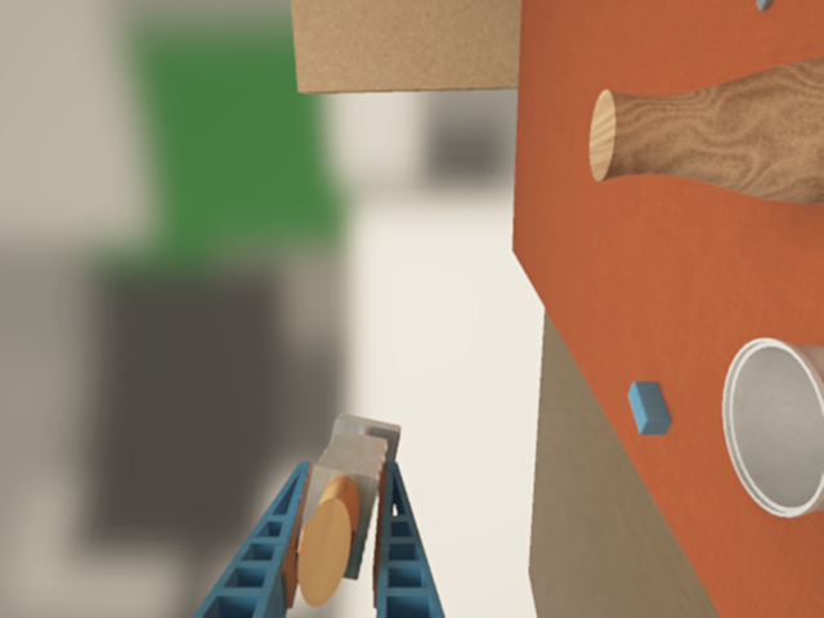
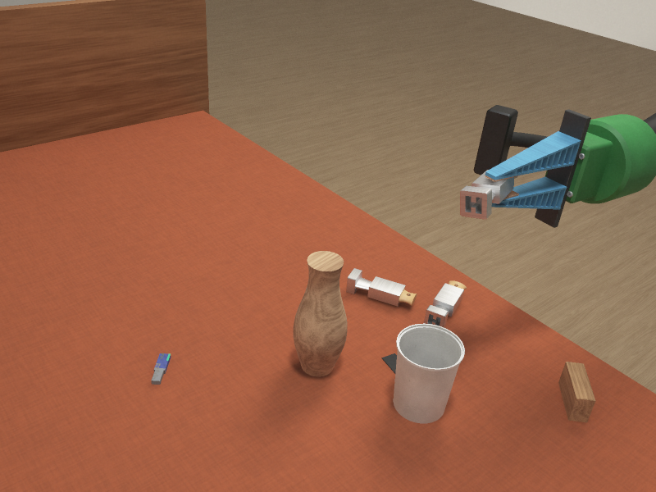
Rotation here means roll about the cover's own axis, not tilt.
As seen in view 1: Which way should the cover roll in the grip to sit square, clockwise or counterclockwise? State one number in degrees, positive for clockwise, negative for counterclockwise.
-11

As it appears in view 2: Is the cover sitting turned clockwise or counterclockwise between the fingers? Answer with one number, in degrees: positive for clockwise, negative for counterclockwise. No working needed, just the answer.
-11

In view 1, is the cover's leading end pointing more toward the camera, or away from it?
Away

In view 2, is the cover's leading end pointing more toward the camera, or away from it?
Toward
